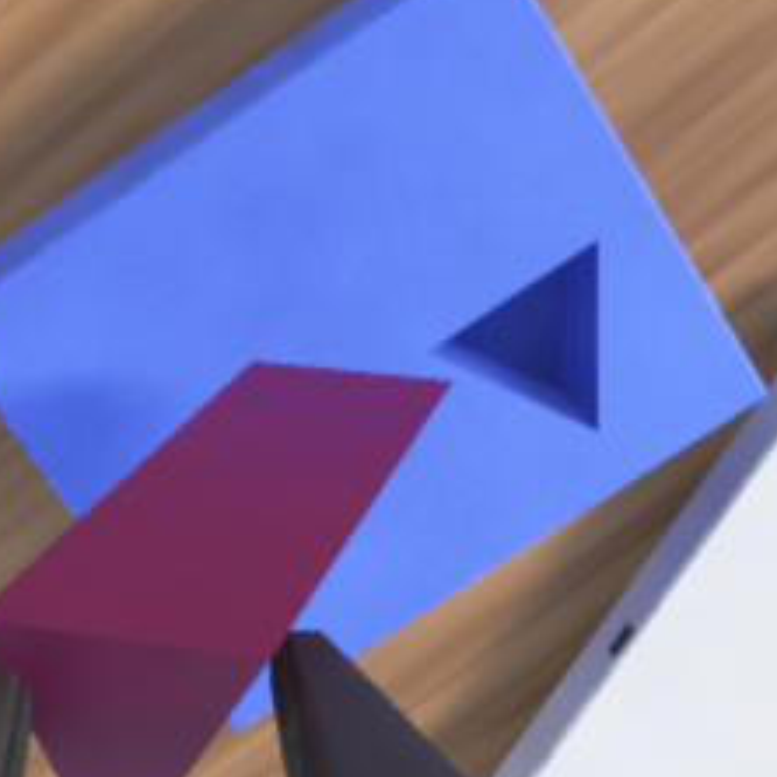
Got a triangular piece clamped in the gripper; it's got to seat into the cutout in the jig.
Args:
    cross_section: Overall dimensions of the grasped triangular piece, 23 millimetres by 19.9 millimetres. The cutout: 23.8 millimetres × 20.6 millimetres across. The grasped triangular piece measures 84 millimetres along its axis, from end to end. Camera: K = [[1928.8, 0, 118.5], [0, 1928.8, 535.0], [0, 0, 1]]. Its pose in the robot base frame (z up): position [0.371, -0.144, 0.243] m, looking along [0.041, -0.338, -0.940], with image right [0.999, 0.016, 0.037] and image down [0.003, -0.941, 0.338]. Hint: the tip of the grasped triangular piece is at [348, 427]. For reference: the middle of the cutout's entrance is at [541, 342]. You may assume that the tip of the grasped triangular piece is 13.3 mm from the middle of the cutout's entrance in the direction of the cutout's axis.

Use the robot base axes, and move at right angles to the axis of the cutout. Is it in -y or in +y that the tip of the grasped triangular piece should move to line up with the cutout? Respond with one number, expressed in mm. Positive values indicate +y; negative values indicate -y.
6.7

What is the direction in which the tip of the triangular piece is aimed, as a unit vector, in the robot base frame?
[0.35, -0.01, -0.94]
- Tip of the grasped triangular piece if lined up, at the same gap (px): [570, 370]

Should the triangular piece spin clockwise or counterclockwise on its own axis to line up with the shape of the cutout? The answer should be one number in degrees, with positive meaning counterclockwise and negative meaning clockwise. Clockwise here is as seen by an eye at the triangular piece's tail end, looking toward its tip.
36

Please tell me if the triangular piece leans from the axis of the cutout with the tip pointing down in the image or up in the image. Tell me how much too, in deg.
Down, 1°
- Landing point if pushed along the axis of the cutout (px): [331, 395]

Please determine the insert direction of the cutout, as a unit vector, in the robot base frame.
[0.00, 0.00, -1.00]
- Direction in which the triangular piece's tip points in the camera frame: [0.31, -0.31, 0.90]

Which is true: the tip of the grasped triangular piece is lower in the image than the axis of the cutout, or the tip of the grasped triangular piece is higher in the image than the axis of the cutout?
Lower

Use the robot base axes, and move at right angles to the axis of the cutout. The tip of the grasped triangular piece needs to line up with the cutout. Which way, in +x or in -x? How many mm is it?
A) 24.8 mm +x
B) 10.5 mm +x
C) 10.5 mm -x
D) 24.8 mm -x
A

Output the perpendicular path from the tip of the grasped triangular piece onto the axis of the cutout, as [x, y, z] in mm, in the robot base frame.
[24.8, 6.7, 0.0]
